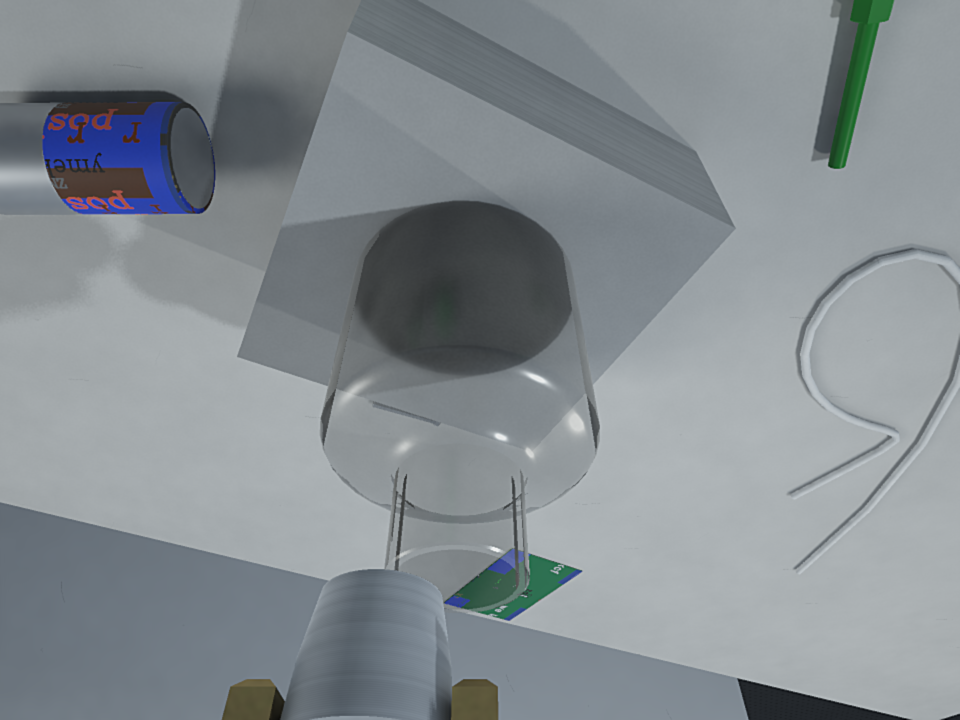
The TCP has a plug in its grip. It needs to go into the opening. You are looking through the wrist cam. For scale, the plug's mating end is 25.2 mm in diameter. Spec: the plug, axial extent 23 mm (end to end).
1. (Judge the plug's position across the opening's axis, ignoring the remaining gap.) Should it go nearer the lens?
No
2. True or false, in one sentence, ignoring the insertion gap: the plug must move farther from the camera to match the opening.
True, it must move farther from the camera.
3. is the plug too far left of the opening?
yes
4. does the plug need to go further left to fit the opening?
no
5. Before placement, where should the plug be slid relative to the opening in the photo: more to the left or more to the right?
It should be slid more to the right.
